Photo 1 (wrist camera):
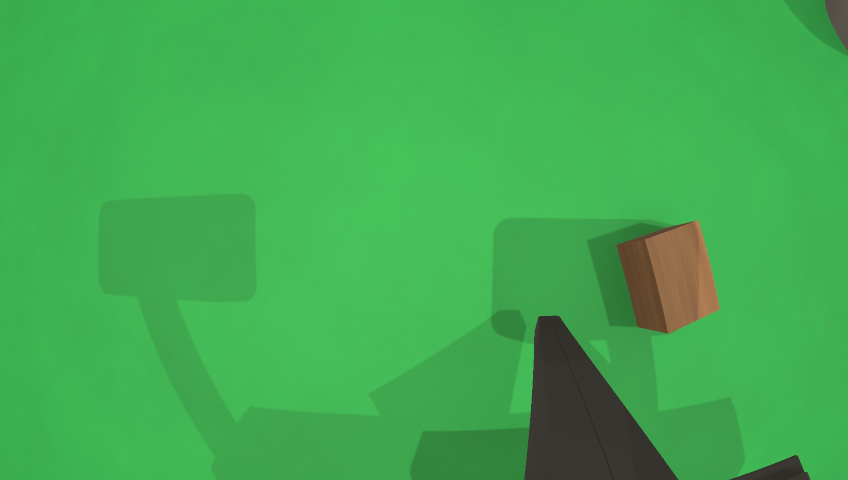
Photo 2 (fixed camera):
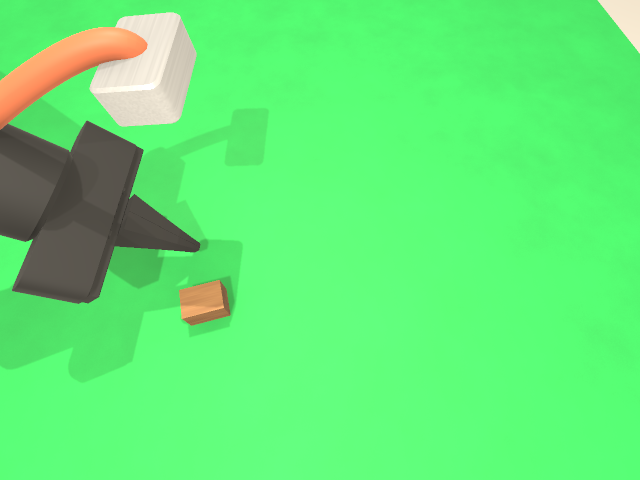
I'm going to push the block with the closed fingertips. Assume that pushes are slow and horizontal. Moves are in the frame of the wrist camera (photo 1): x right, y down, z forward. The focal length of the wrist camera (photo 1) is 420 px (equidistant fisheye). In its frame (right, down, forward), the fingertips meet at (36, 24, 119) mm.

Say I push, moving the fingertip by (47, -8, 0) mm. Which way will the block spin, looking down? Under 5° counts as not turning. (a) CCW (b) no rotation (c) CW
a
